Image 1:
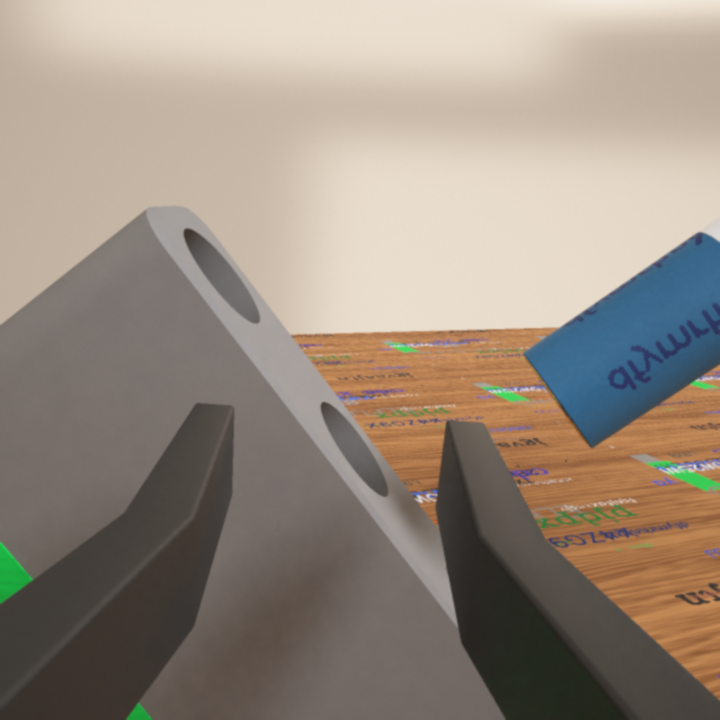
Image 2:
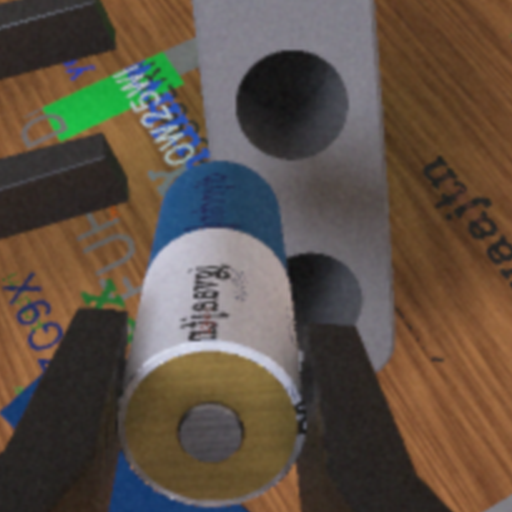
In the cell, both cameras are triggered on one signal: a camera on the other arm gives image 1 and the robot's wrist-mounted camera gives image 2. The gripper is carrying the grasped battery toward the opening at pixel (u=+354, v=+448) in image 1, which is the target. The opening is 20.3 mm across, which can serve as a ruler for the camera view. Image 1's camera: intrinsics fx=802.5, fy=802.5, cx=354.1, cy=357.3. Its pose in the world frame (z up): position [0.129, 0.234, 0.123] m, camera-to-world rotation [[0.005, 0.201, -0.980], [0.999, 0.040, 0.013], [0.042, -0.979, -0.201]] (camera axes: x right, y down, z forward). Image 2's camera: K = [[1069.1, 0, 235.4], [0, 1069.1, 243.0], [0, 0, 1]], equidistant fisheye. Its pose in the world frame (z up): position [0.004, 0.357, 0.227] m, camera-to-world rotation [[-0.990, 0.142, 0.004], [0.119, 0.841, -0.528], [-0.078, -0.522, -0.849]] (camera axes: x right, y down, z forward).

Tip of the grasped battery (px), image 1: (555,401)
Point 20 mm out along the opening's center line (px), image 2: (298,131)
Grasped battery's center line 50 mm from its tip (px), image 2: (213,361)

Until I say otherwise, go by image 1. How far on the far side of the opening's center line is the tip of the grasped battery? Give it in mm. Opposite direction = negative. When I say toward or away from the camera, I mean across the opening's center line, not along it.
-11

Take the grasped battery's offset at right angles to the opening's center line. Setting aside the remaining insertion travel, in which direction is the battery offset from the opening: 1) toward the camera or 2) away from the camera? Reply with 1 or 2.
1
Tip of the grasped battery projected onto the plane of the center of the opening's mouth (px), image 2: (222,161)
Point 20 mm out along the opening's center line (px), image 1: (446,384)
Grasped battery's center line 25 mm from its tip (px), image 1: (693,308)
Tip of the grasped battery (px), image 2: (220,218)

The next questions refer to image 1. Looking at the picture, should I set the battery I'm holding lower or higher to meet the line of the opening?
higher
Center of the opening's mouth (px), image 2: (292,105)
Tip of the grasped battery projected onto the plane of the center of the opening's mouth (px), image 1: (383,516)

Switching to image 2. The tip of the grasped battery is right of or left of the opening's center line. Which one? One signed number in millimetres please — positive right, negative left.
-12

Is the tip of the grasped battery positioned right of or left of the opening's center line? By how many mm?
Left, 12 mm
